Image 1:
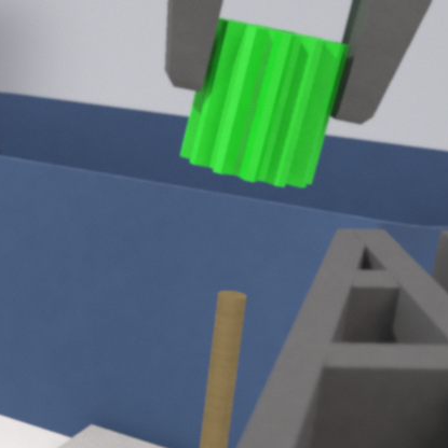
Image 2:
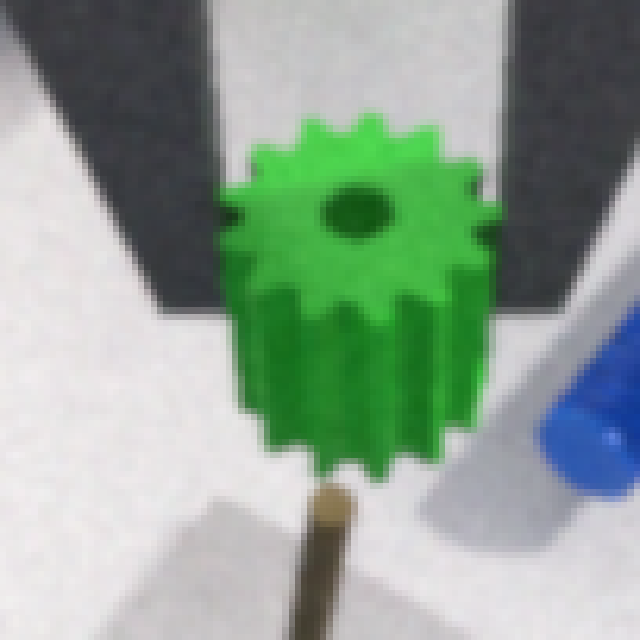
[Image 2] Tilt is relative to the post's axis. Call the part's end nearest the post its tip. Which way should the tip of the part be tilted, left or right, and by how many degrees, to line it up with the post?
Left, 7 degrees
